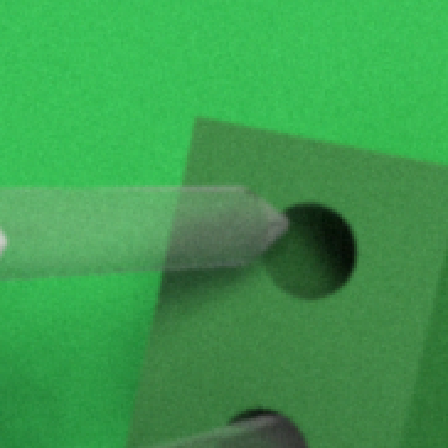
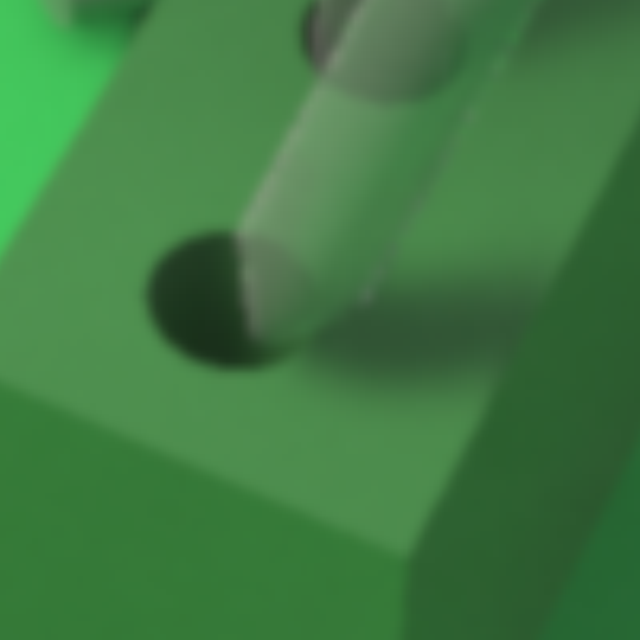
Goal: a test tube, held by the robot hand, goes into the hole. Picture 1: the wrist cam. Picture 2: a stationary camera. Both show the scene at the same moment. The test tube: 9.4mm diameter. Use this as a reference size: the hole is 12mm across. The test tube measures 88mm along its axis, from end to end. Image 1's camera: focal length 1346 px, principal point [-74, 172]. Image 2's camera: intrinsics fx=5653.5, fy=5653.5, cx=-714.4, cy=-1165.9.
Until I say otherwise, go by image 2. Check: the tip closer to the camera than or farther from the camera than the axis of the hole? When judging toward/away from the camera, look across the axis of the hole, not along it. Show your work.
Image 2: tip at [267, 330], hole at [232, 300]
Image 1: tip at [280, 224], hole at [308, 251]
Let g be the gap along the axis, d the offset away from image 2's camera, and s the offset to the right in image 2
s ≈ 2.4 mm
In image 2 it looks -1.8 mm out along the axis: 0.62 g + 0.79 d = -1.8
In image 1 it looks -3.3 mm across the axis (down is positive): 0.99 d + 0.14 s = -3.3
Solving: g = 1.8 mm, d = -3.7 mm
Final answer: closer
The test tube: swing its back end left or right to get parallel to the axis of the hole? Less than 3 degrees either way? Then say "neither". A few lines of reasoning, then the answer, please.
Tip at [267, 330]
30 mm back along its center line: [416, 61]
If it were straight, that would be at [282, 35]
The difference has a component of 135.7 px right
At about 15.83 px/mm, that's 135.7 / 15.83 = 8.6 mm
Its back end leans asin(8.6 / 30) = 17° that way, so its tip points left
Final answer: left
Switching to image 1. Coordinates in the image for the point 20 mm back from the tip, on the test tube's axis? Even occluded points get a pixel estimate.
[170, 228]
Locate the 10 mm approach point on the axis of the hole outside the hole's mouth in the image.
[279, 251]
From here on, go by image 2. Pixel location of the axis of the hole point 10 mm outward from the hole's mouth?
[237, 205]
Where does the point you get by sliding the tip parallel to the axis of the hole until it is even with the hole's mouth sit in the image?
[266, 347]
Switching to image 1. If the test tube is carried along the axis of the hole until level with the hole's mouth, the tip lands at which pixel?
[285, 224]
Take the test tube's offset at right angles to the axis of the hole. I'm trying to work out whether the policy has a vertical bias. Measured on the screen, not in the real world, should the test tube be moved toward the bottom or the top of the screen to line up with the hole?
Bottom
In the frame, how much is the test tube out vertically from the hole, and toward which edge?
3.2 mm, toward the top edge
